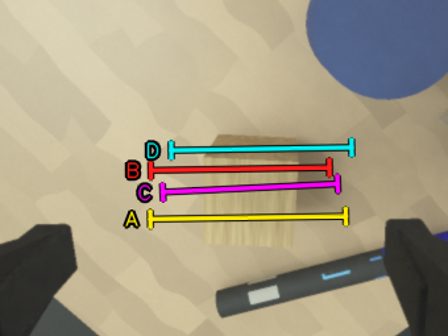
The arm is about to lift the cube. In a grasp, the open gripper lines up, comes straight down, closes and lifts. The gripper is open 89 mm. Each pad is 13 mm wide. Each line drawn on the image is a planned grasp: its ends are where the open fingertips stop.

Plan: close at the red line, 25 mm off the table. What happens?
It's held firmly, and lifts cleanly.
